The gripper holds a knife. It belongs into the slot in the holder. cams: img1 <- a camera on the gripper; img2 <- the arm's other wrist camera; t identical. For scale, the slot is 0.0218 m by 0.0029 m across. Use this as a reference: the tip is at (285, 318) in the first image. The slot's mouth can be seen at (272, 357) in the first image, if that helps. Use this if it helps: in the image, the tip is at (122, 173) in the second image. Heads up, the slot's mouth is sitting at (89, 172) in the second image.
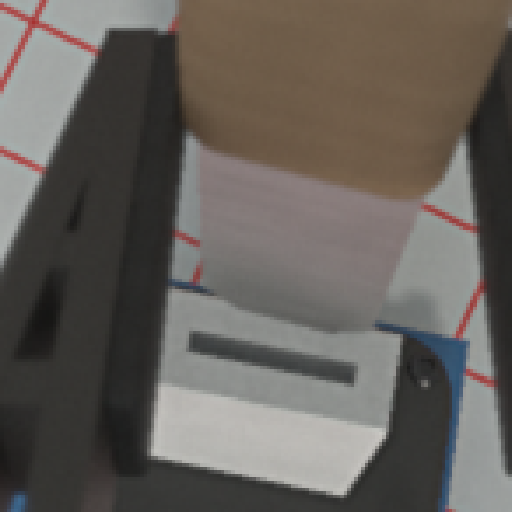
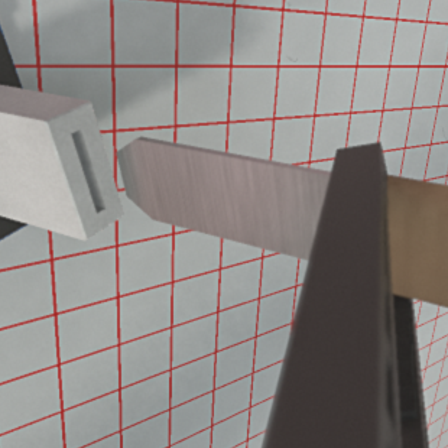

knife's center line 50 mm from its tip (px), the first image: (310, 178)
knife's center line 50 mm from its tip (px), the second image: (296, 213)
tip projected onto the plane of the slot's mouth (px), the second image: (100, 168)
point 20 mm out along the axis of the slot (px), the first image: (285, 313)
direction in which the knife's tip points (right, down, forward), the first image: [-0.07, 0.45, 0.89]
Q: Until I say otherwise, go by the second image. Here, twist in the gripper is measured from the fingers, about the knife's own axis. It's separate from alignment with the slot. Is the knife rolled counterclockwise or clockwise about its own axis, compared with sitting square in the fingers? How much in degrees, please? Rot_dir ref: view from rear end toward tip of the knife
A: clockwise, 14.4°
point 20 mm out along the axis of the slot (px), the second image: (153, 188)
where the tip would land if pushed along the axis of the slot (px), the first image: (280, 334)
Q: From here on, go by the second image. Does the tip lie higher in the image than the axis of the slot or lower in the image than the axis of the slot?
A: higher
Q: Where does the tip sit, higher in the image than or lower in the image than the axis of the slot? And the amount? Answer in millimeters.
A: higher, 1.6 mm
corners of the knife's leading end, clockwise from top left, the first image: (241, 302), (331, 326), (329, 333), (239, 309)
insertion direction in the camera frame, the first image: [-0.11, 0.47, 0.88]
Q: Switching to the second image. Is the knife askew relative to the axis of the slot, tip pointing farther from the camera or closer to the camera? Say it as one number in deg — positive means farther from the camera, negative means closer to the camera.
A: 2.5
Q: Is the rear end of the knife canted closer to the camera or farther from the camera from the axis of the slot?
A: closer
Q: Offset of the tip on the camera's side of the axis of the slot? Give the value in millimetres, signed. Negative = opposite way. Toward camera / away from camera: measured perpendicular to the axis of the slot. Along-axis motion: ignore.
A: -2.8
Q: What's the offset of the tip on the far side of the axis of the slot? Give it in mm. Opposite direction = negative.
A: 2.8
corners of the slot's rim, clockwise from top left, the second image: (70, 133), (81, 128), (105, 208), (96, 213)
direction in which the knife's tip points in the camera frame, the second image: [-0.90, -0.18, 0.40]
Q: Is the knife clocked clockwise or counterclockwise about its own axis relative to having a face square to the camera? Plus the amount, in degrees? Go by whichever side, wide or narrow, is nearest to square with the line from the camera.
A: counterclockwise, 32.4°
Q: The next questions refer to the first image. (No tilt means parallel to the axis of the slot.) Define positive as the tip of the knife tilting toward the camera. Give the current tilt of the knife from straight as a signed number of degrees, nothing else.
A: -1.9
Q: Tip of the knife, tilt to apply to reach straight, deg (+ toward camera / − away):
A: 1.9°
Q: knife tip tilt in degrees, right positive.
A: 1.6
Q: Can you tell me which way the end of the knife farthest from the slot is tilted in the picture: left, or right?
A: Left
